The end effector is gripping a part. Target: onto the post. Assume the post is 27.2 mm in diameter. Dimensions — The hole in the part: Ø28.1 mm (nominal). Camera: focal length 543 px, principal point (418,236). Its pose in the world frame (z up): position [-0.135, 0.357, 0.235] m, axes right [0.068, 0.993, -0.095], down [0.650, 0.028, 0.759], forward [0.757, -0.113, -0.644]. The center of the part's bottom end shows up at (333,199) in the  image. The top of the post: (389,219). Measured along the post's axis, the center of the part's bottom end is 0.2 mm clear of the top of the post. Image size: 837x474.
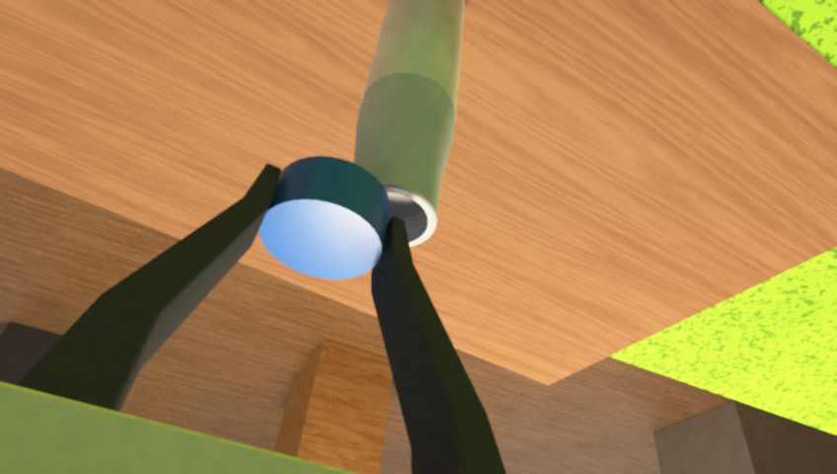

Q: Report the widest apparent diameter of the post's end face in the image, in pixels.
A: 91 px

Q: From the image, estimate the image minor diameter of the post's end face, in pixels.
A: 60 px

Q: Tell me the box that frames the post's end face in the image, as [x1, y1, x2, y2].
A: [344, 187, 434, 248]

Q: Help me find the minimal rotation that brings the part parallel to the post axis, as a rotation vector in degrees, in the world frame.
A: [0, 0, 0]

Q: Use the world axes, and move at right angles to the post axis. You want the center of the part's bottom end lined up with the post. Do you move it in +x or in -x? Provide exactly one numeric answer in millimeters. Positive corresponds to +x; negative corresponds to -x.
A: 8.2

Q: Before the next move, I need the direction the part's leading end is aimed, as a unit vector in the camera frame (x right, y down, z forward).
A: [0.10, -0.76, 0.65]

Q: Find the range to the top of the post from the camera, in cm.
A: 15.6 cm

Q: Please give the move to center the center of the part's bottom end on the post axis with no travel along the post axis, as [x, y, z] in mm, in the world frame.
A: [8.2, 15.0, 0.0]

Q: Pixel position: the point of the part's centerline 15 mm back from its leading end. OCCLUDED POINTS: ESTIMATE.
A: (321,240)

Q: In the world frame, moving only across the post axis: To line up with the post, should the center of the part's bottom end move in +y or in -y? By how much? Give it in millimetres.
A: +y, 15.0 mm

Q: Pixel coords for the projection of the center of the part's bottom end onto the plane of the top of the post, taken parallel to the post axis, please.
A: (333,198)

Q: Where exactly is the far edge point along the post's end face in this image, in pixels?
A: (381,246)

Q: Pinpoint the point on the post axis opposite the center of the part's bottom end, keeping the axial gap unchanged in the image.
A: (389,220)

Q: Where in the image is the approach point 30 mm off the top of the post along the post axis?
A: (374,307)

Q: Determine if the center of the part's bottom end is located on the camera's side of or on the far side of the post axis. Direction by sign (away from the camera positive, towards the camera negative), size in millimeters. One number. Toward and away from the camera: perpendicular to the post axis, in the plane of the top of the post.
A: -3.4

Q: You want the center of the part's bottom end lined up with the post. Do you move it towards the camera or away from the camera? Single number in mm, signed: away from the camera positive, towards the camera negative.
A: 3.4

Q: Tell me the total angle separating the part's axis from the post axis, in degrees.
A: 0°
